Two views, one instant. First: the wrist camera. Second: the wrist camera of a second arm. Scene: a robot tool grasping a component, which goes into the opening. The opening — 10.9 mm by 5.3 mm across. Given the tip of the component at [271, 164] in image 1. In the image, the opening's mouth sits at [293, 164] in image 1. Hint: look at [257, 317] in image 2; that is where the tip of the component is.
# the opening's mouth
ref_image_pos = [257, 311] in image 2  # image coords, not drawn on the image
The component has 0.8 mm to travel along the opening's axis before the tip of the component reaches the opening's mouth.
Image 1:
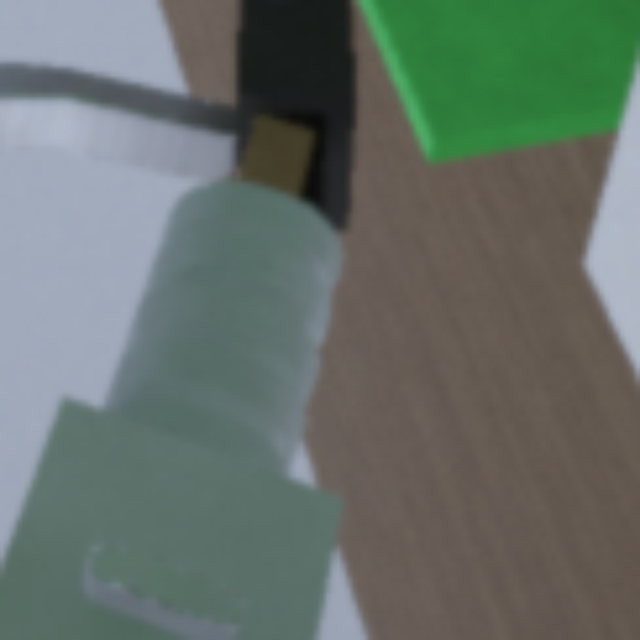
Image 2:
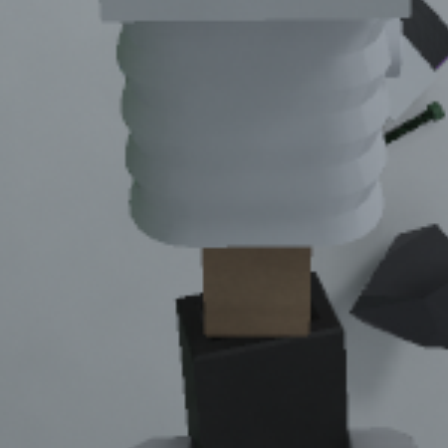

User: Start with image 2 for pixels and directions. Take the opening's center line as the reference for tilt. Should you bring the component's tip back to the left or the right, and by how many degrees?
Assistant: The right, 2.3°
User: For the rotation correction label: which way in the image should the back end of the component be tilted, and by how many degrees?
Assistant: Left, 2.3°
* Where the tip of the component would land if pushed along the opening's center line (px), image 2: [257, 324]
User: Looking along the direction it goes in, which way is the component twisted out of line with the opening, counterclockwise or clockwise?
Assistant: It's twisted 13.6° clockwise out of line.
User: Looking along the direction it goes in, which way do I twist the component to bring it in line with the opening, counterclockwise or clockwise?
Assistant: Twist it 13.6° counterclockwise.
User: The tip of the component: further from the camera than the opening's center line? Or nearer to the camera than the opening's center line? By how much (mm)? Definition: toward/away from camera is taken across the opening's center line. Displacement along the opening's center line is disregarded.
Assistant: 2 mm nearer
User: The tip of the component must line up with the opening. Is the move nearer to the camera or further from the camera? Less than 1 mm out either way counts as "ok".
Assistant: Further
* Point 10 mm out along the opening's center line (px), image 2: [252, 231]
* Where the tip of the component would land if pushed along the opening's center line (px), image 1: [271, 159]
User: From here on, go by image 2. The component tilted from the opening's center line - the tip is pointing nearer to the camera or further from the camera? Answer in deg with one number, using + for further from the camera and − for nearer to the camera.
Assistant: 9.7
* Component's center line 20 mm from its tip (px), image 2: [255, 169]
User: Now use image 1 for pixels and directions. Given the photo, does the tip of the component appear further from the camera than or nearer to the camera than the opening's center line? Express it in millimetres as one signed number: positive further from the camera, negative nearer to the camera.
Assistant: -1
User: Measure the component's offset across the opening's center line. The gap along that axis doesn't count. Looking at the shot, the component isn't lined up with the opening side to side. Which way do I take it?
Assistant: Right
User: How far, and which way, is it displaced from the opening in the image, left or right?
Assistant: 2 mm left
